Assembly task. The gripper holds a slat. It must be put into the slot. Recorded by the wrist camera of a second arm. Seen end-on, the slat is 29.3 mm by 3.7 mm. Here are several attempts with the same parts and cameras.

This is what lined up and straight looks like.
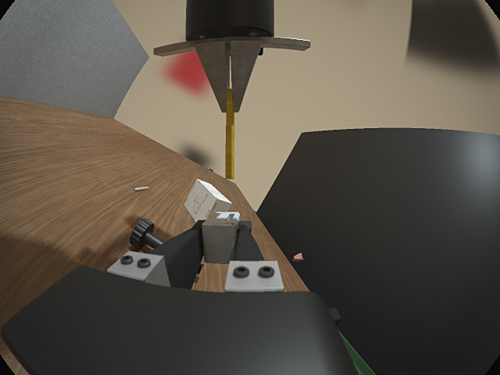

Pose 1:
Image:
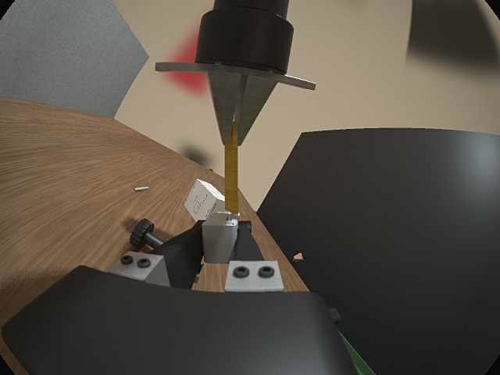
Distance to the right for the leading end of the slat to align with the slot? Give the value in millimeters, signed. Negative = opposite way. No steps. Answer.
-0.5
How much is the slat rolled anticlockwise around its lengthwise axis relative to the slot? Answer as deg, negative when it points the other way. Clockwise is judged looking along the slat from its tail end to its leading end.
19
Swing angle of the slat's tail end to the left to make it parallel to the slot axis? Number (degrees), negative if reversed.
-1
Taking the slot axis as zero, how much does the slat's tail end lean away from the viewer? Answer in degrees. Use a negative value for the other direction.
0

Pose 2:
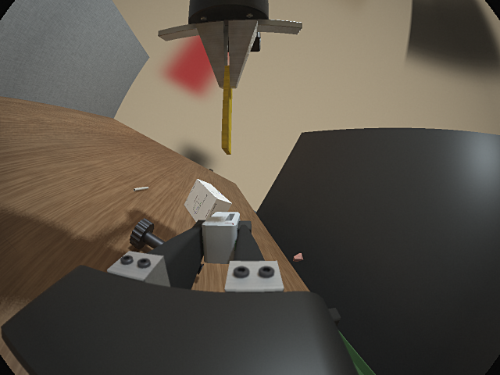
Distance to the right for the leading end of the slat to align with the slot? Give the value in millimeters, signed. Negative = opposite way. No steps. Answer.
2.8
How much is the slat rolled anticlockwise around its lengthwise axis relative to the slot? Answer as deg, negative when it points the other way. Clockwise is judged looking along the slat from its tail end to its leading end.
0
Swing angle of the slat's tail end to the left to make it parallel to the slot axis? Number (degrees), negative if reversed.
0
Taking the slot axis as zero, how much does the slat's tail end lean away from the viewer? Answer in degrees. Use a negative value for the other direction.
0

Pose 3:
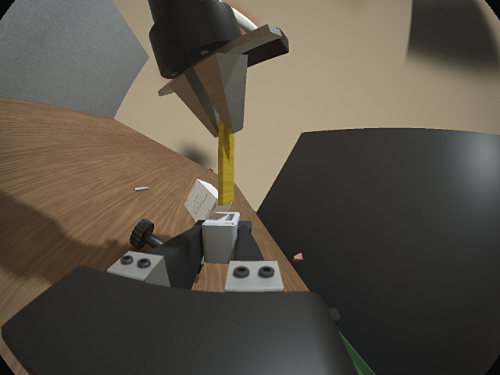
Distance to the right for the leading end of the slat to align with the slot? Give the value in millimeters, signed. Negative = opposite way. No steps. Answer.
2.7
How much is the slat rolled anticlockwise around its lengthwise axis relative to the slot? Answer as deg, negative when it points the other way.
-10
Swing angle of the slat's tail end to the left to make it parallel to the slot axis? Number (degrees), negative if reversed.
0
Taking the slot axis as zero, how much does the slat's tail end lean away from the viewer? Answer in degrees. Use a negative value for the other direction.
0

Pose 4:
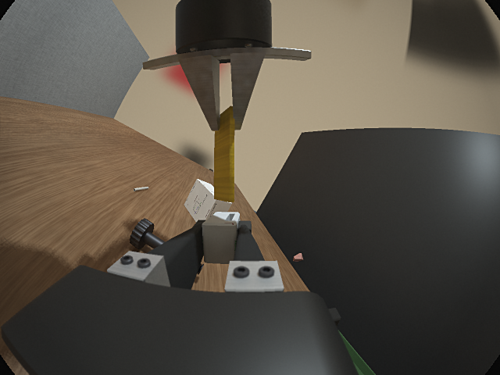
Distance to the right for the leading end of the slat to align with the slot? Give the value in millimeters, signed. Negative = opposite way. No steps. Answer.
5.3
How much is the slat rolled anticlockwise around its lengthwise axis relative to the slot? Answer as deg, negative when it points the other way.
31
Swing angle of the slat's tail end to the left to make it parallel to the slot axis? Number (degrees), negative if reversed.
0
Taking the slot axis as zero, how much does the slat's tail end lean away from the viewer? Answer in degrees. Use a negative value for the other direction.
0

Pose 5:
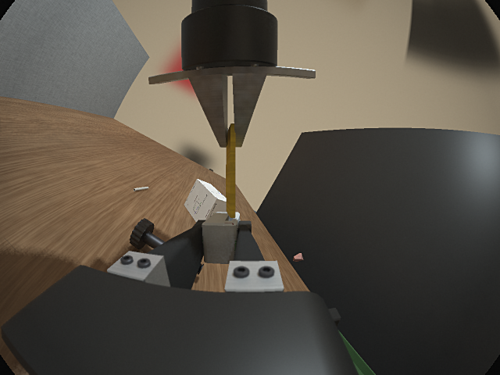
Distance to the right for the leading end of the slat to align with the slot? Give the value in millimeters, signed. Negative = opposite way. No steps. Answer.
0.0
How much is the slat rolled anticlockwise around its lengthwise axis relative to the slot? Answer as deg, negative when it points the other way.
13
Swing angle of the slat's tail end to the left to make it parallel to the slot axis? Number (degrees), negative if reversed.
0
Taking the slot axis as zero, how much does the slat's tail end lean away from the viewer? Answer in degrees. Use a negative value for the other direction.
-1

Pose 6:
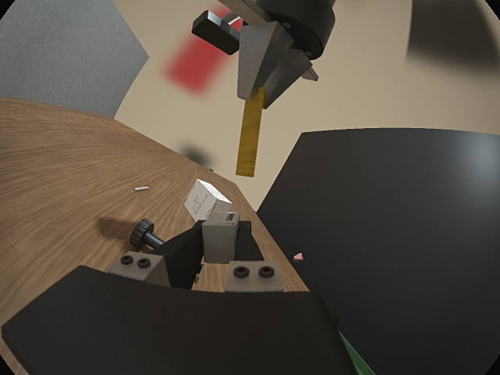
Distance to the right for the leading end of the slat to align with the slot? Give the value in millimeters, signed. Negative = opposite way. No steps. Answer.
-9.8
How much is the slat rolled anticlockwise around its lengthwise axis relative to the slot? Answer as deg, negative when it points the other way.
21
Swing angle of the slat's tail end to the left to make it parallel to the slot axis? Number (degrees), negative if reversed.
7
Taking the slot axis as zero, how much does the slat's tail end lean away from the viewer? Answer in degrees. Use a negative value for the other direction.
-3

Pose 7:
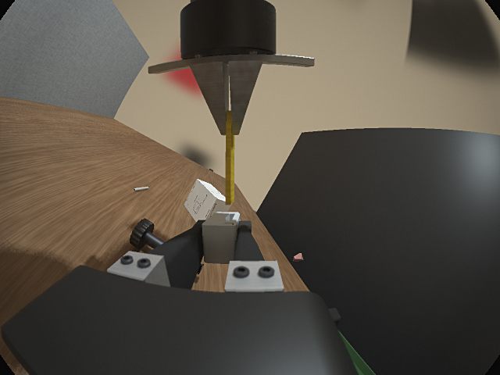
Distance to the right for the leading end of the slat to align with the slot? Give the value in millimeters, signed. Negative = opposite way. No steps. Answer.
0.0
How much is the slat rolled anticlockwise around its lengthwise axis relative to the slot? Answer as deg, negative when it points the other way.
0
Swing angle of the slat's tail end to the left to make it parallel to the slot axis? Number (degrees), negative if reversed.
0
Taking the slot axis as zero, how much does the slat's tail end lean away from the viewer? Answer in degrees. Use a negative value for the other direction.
0
